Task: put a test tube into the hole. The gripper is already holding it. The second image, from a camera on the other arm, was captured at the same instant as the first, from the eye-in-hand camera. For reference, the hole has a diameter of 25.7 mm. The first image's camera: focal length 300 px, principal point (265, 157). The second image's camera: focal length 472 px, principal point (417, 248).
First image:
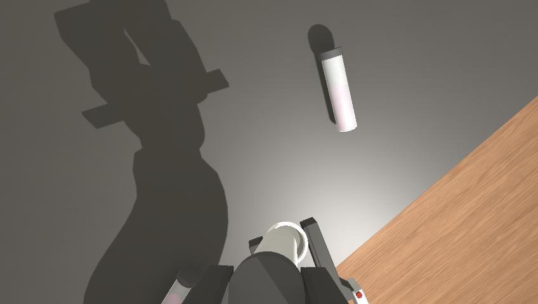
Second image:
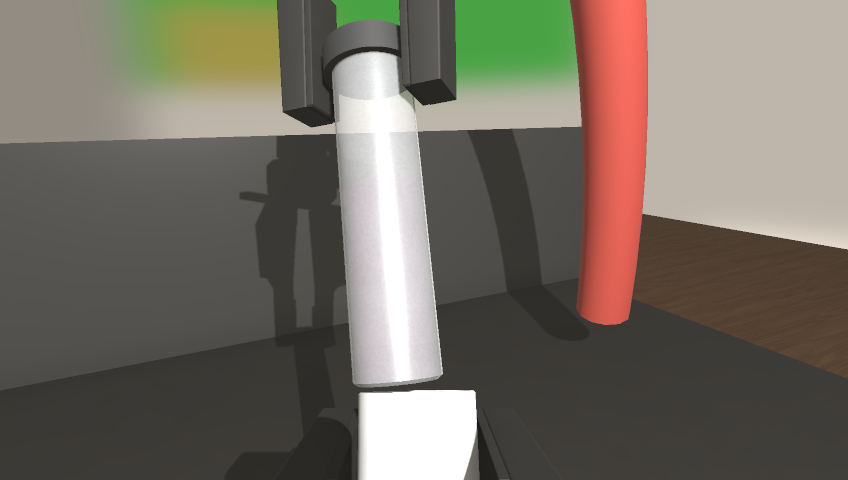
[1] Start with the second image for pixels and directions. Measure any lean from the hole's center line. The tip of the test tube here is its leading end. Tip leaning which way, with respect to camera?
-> Away from the camera.
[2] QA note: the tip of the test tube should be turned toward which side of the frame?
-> Left
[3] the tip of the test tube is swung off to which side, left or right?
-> right
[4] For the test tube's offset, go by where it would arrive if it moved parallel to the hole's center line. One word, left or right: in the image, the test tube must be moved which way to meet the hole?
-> right
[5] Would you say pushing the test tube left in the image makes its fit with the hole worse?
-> Yes
